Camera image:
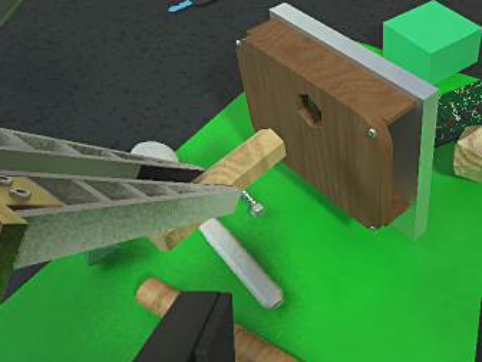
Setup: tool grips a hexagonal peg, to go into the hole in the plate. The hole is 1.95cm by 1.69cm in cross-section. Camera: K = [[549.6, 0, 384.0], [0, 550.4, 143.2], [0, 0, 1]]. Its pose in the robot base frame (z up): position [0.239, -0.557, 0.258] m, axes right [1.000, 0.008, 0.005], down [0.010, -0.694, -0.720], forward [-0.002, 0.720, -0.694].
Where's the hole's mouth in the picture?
[309, 111]
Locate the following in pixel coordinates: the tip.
[273, 142]
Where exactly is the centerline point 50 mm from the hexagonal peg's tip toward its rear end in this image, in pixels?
[188, 209]
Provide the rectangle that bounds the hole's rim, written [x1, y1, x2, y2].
[297, 95, 321, 126]
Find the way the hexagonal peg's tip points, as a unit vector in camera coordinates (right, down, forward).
[0.56, -0.54, 0.62]
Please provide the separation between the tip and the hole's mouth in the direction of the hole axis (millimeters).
25.1 mm
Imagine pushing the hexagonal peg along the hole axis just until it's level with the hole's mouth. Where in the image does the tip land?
[314, 116]
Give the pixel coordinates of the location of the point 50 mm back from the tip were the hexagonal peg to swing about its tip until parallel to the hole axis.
[177, 202]
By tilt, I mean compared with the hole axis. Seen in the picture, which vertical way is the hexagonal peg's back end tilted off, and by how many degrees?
Down, 5°
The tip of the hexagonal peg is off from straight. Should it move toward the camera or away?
toward
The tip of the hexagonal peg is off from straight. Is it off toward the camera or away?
away
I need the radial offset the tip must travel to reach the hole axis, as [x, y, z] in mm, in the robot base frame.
[-2.8, 2.6, 1.3]
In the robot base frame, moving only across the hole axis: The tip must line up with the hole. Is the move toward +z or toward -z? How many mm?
+z, 1.3 mm
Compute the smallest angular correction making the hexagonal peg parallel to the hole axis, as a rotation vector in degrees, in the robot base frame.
[2, -2, -9]
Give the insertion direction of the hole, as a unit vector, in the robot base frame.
[0.68, 0.73, 0.00]
